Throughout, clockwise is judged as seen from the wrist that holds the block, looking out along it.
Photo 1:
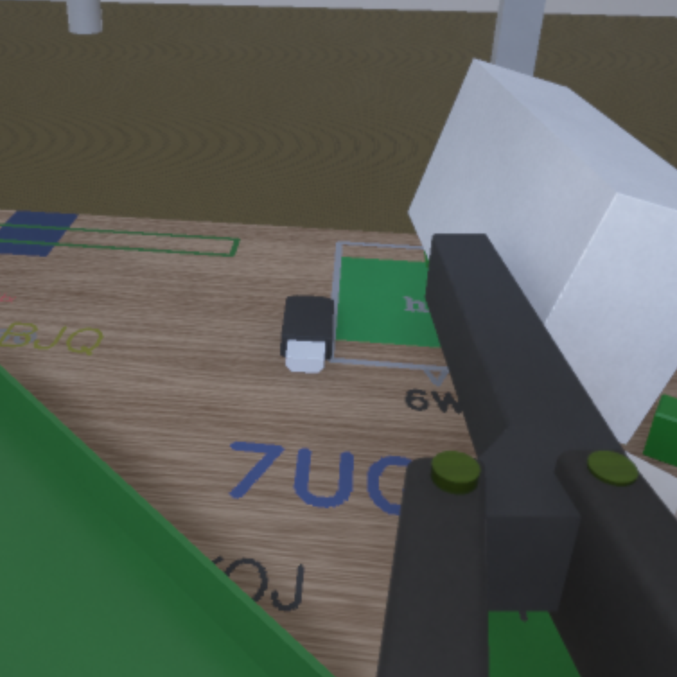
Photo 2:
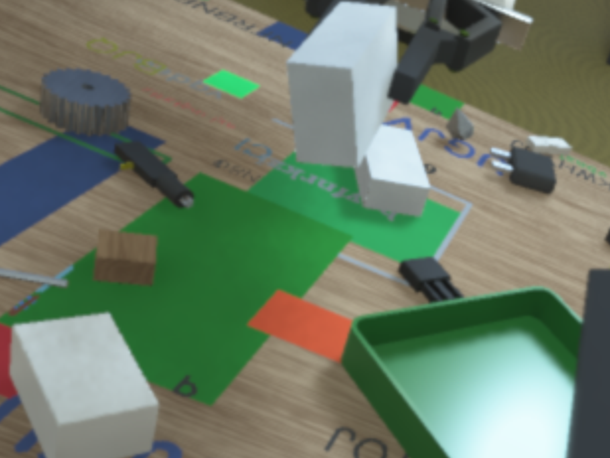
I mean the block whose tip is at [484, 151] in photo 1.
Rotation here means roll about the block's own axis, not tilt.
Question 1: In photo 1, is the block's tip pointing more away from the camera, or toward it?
away

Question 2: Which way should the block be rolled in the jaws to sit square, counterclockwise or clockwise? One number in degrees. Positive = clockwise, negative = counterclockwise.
-17
